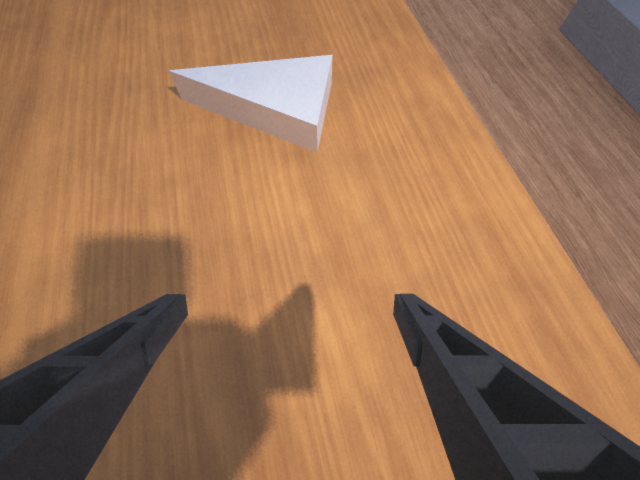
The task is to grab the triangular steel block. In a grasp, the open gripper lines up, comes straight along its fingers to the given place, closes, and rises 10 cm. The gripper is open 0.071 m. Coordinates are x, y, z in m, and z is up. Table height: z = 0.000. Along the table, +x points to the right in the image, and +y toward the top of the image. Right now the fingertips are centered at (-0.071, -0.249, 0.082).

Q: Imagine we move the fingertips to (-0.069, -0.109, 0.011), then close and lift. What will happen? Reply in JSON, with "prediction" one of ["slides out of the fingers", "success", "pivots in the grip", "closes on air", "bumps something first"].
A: {"prediction": "slides out of the fingers"}

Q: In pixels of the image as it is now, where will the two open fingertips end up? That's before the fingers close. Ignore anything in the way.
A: (260, 140) and (357, 140)
